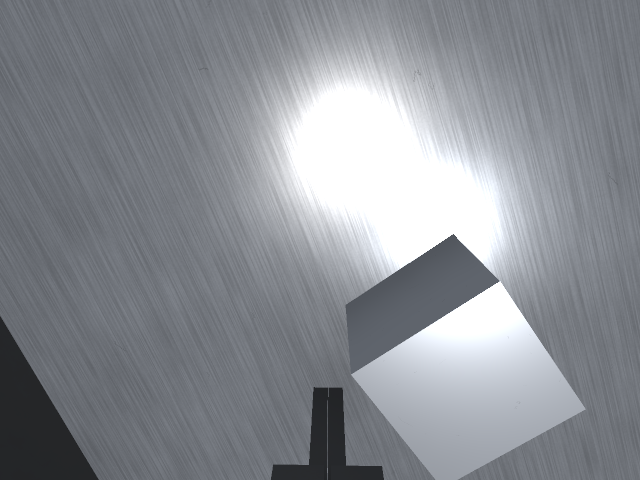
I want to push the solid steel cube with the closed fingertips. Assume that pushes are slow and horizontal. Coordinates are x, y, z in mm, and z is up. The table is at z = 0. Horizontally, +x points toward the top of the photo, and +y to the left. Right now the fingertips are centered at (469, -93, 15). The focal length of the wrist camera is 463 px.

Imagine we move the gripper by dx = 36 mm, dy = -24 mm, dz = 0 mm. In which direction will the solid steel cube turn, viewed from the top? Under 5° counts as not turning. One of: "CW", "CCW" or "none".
CW
